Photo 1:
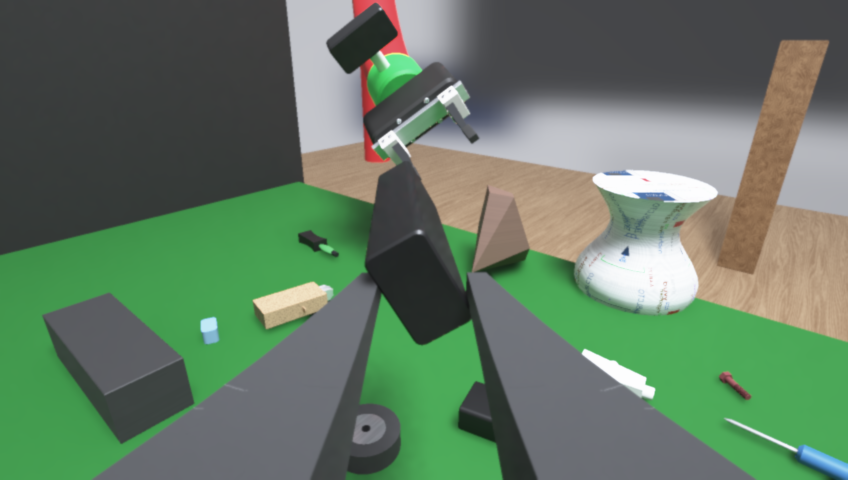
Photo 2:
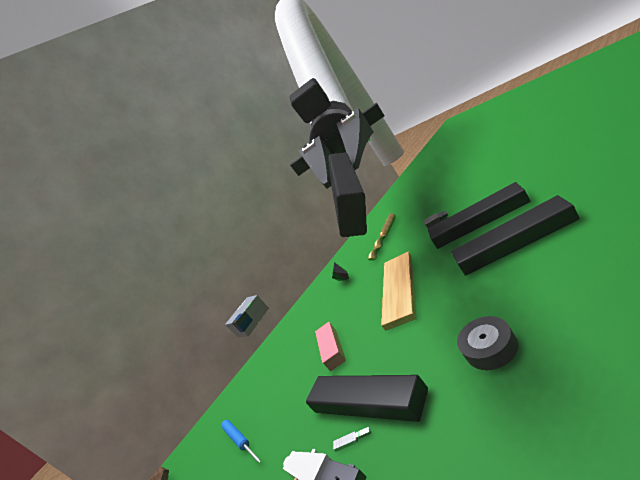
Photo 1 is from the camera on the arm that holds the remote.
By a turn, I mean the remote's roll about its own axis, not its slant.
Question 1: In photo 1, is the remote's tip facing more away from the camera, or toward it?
Away

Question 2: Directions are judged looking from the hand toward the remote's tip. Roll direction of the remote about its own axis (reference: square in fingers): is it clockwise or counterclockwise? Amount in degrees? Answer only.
Counterclockwise, 29.5°

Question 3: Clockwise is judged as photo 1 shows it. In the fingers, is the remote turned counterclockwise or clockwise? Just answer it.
Counterclockwise

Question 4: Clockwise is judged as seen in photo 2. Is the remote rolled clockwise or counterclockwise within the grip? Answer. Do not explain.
Clockwise
